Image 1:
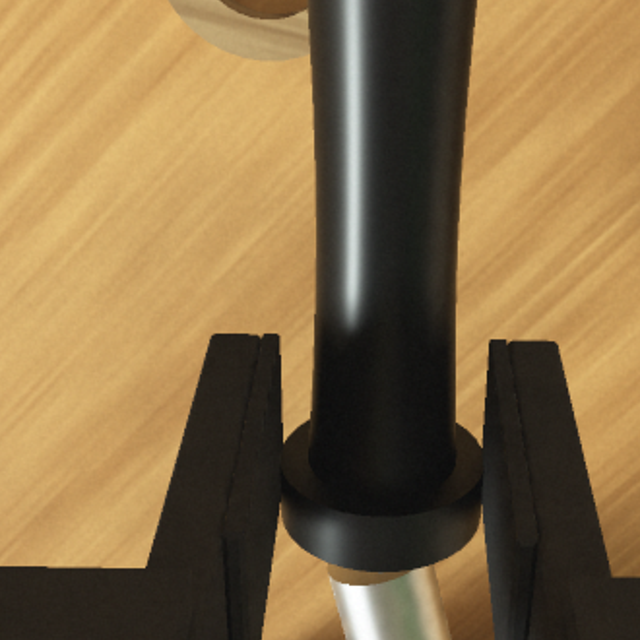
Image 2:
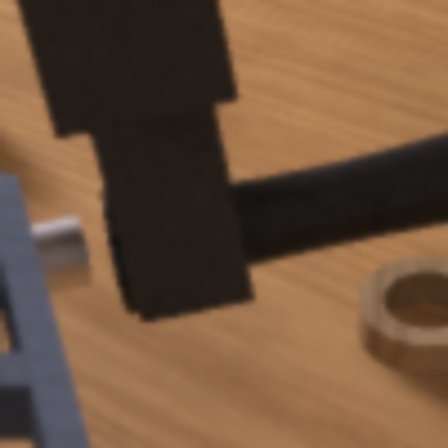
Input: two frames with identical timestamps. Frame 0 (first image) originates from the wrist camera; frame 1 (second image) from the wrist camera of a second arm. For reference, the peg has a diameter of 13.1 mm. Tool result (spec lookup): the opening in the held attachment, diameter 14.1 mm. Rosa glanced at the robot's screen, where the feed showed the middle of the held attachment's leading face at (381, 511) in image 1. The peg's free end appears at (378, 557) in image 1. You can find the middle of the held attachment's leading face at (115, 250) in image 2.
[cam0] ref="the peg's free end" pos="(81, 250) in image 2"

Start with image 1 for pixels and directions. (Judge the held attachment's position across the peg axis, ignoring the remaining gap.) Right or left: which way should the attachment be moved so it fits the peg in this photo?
left
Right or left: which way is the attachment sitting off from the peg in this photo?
right
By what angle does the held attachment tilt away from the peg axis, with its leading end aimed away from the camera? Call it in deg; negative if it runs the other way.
11
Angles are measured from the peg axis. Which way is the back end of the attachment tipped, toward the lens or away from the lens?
Toward the lens
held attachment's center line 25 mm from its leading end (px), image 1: (385, 330)
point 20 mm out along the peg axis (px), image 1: (341, 412)
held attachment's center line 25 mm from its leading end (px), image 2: (249, 222)
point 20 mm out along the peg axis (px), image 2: (185, 227)
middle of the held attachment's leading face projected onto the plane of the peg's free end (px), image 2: (84, 257)
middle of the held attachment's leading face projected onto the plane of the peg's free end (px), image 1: (391, 552)
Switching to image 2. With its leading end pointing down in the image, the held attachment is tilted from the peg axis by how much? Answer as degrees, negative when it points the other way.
-1
